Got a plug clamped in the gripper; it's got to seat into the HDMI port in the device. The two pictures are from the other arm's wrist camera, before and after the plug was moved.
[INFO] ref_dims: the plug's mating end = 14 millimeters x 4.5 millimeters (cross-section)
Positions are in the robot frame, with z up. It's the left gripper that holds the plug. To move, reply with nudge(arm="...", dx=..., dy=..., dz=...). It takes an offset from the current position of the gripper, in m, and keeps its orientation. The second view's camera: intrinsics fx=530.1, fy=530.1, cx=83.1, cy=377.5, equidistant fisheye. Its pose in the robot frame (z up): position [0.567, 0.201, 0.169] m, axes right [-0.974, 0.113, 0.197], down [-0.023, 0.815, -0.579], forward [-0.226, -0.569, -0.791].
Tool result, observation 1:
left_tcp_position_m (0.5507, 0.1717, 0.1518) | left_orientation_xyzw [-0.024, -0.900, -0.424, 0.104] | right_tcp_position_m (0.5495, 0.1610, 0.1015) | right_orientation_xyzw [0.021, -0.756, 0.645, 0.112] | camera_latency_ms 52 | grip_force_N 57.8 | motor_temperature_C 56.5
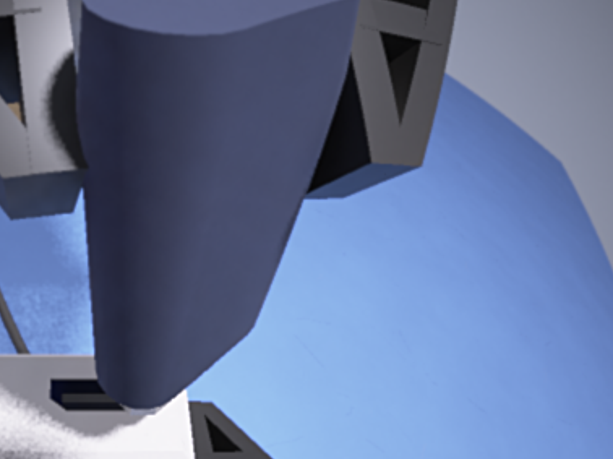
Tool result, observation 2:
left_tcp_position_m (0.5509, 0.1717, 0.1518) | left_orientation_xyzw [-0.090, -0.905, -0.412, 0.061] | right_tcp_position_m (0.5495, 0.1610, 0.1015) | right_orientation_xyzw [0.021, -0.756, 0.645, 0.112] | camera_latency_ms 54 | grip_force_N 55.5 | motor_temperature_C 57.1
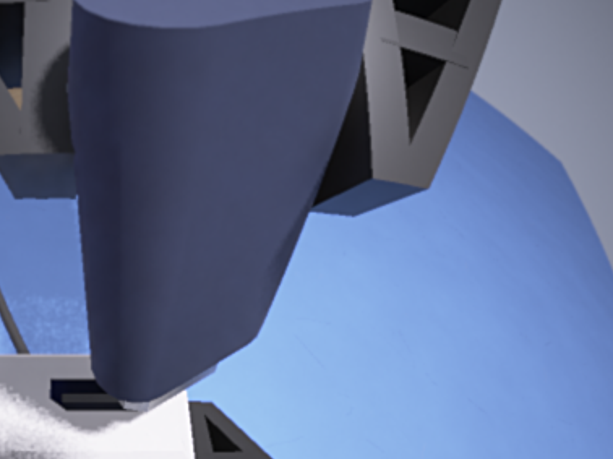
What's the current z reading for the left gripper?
0.1518
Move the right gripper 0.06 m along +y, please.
nudge(arm="right", dx=0.0000, dy=0.0600, dz=0.0000)
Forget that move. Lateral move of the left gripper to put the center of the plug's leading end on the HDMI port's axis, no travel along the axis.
nudge(arm="left", dx=0.0073, dy=-0.0027, dz=-0.0015)
